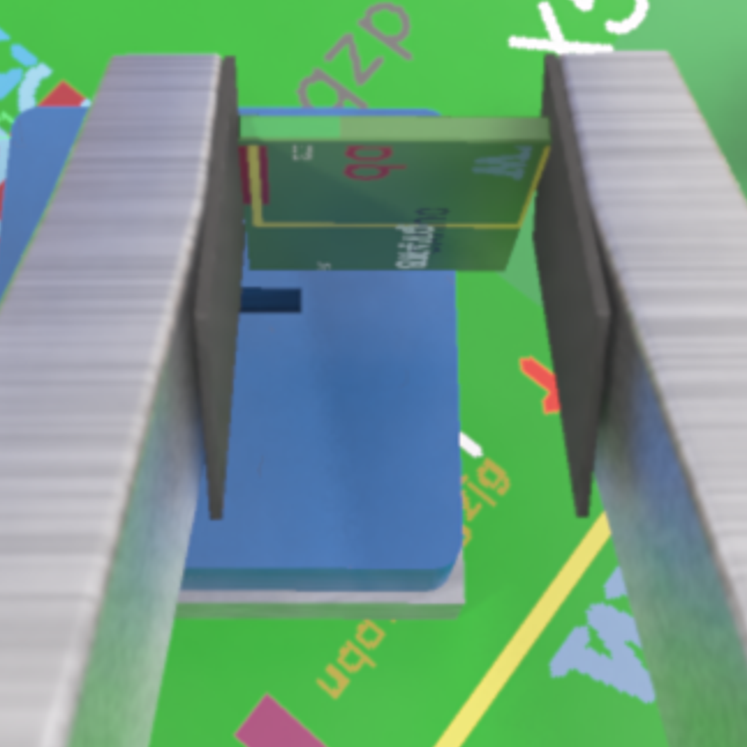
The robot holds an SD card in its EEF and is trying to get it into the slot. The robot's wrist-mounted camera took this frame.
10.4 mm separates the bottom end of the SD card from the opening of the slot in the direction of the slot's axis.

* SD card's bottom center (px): [377, 260]
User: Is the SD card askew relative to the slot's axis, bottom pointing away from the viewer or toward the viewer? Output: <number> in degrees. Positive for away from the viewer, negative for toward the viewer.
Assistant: 1
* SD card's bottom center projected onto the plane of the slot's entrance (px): [374, 295]
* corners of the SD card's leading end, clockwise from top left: [249, 249], [503, 250], [504, 272], [249, 271]
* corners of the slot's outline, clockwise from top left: [55, 286], [302, 287], [301, 313], [53, 312]
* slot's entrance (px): [178, 299]
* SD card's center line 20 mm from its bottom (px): [387, 184]
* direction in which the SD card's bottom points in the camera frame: [-0.02, 0.46, 0.89]
